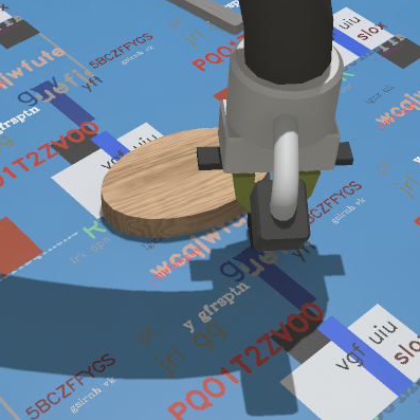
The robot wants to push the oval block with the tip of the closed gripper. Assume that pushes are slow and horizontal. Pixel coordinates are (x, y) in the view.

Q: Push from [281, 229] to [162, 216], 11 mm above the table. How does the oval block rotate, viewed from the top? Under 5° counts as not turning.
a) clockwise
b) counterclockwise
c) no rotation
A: a
